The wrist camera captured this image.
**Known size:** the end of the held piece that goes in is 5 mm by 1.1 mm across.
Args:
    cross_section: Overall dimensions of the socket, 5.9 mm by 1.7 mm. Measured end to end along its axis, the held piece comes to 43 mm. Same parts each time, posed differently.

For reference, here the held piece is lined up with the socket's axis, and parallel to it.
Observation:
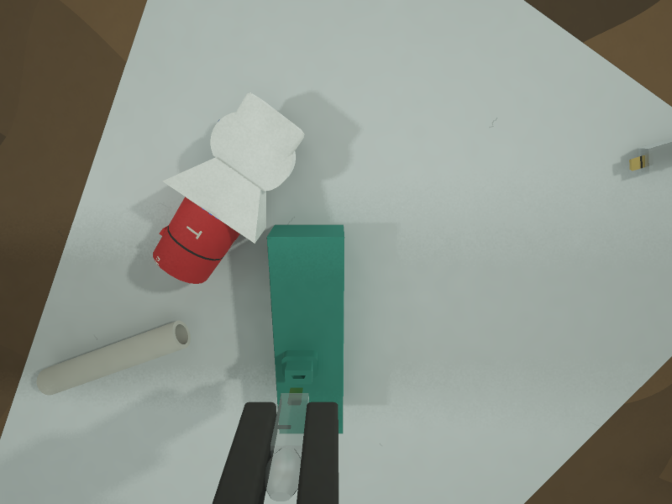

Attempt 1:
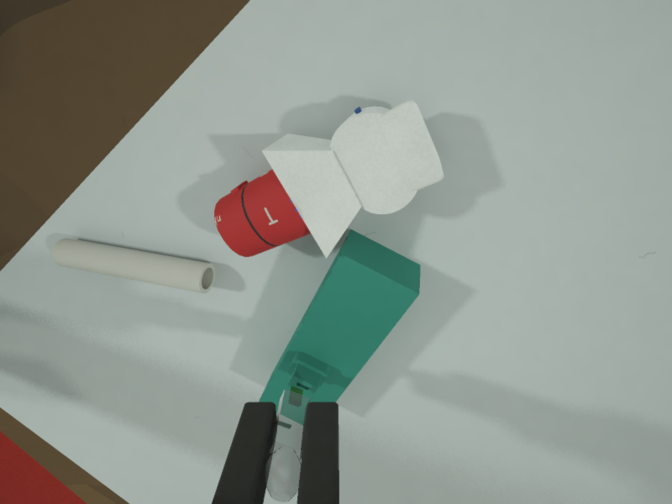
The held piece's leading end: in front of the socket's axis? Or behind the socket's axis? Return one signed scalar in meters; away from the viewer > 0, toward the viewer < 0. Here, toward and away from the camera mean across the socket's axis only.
-0.0004
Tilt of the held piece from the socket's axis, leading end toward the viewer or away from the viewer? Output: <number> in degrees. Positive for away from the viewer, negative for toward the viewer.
15
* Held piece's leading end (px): [296, 388]
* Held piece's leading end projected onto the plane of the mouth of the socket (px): [298, 384]

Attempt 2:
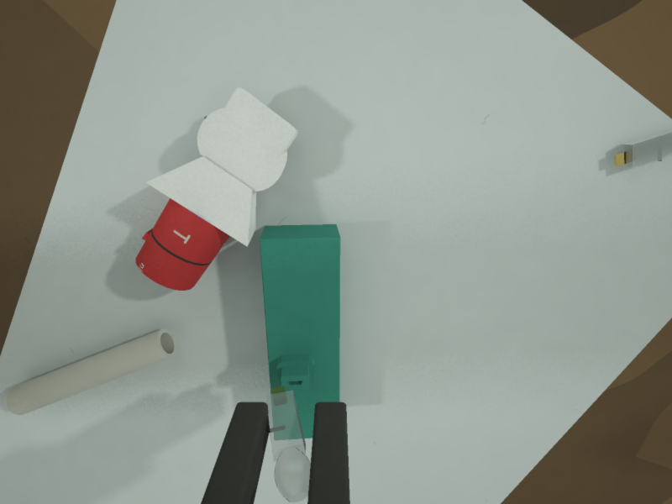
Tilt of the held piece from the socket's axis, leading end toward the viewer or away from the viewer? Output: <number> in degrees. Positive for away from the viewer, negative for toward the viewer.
-1
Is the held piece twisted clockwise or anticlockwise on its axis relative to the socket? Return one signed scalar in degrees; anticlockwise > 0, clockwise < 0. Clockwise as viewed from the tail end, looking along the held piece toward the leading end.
0
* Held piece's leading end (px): [277, 388]
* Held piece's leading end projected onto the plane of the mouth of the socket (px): [278, 383]
